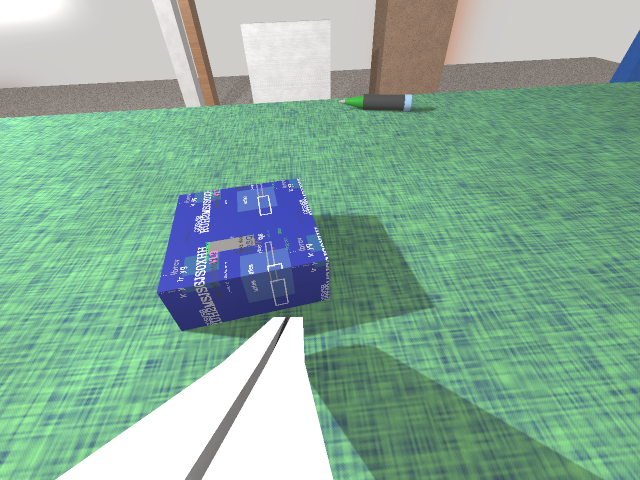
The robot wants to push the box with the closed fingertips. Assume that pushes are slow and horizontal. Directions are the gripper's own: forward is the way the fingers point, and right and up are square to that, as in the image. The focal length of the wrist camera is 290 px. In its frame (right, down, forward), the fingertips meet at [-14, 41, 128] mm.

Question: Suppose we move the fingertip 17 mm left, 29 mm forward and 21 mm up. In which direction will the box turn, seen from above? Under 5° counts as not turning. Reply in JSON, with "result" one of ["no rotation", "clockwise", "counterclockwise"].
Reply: {"result": "no rotation"}
